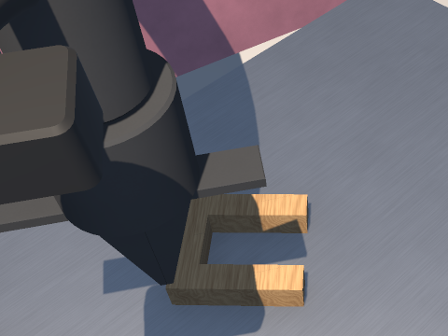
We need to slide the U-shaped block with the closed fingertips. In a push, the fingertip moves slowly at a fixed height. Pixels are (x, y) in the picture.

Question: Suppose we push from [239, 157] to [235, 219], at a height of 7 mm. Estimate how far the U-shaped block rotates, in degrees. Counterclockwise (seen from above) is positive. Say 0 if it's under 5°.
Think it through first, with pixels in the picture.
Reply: In the picture, it goes mostly down.
The center of mass is at [232, 247].
The push's line passes through the center of mass.
Pushing down, through the center of mass, slides it with almost no turn.
Answer: 0
